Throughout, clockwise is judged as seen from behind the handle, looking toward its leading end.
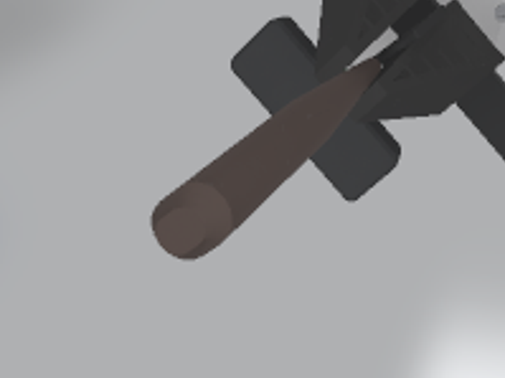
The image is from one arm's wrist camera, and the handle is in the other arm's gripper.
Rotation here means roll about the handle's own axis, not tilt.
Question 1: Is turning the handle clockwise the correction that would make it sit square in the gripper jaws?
Yes
